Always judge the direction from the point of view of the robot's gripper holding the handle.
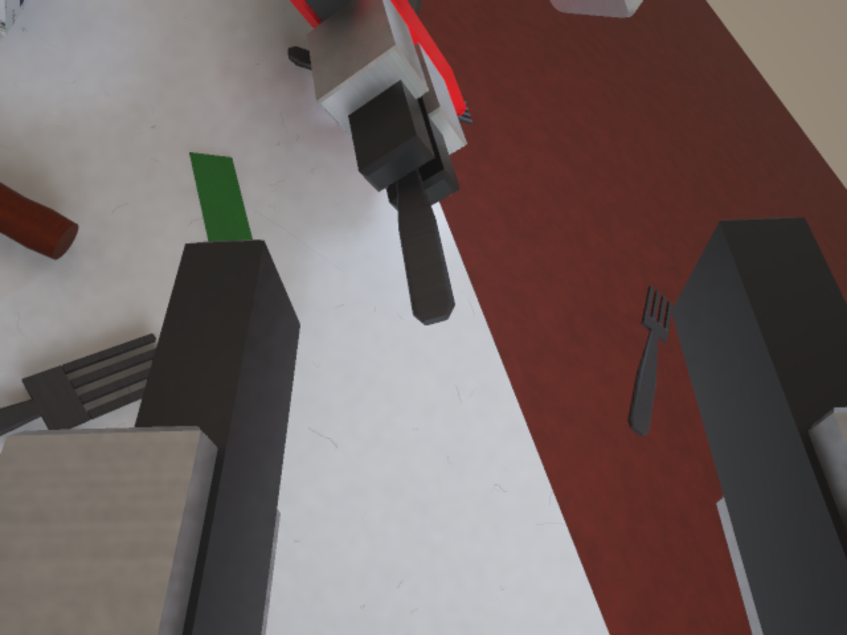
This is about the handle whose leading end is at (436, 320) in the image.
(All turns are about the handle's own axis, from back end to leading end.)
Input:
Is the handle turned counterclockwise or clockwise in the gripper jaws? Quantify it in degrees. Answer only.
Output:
Counterclockwise, 17°
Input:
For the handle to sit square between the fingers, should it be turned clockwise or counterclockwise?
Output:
Clockwise
